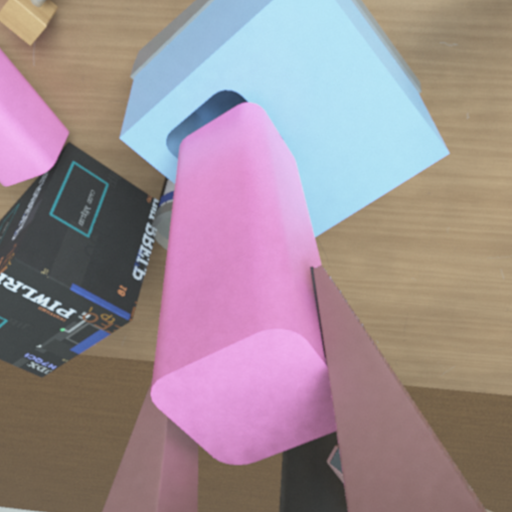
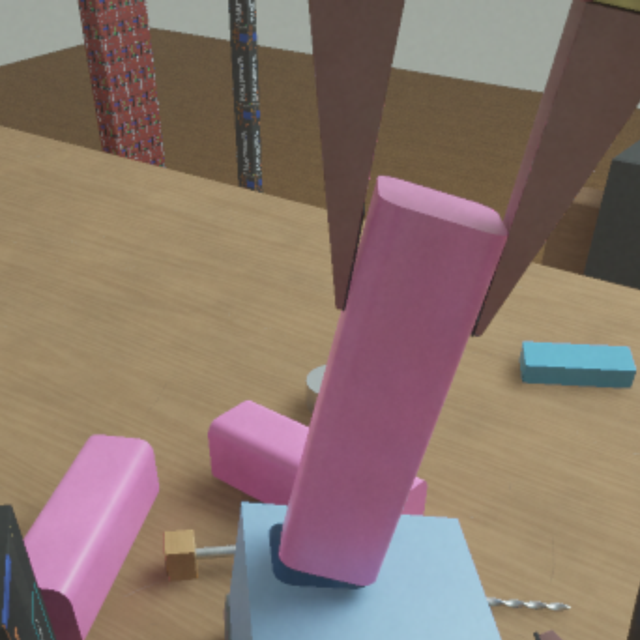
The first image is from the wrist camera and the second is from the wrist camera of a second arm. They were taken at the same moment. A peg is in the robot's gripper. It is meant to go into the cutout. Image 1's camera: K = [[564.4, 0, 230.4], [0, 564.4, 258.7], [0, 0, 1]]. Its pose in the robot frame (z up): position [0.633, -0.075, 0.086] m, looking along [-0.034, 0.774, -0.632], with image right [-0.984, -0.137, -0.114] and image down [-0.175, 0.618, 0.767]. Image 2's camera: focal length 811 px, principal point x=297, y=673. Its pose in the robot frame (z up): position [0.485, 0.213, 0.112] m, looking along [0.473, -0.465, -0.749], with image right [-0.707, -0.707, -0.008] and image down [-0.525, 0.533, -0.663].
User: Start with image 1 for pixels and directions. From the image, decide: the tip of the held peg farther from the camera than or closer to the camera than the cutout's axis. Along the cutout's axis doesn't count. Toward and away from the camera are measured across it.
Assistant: Farther

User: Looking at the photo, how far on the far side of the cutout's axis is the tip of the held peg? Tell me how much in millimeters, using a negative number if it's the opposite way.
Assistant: +2.1

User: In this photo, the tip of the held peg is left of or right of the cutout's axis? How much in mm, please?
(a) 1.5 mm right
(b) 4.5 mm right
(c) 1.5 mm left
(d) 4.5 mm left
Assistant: b

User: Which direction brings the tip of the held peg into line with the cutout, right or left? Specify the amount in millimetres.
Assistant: 4.5 mm left

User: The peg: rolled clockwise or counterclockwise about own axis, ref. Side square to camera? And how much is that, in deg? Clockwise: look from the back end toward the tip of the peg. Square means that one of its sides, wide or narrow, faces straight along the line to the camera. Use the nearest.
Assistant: 28° counterclockwise

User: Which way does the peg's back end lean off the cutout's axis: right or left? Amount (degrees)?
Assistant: 1° right

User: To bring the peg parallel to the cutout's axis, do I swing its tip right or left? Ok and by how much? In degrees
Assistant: 1° right

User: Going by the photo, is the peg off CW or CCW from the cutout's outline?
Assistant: It's off 10° CW.

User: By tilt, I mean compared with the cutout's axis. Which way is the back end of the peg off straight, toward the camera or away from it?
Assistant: Toward the camera, by 7°.
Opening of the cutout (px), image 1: x=225, y=144
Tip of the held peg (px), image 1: x=238, y=159
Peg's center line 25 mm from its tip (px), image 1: x=240, y=195
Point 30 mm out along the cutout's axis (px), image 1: x=225, y=196
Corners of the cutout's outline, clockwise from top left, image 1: x=157, y=141, x=228, y=81, x=292, y=147, x=222, y=197
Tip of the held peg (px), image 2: x=329, y=549
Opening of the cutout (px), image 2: x=318, y=554
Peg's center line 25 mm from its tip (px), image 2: x=350, y=485
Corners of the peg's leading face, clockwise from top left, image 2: x=284, y=512, x=375, y=535, x=377, y=589, x=277, y=565
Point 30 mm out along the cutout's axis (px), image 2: x=335, y=482
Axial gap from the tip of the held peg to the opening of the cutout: 6.3 mm
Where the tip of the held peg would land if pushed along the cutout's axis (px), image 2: x=325, y=563
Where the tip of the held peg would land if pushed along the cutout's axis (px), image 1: x=238, y=149

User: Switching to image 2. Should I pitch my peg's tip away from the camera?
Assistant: Yes.

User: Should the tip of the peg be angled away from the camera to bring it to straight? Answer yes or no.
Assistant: yes
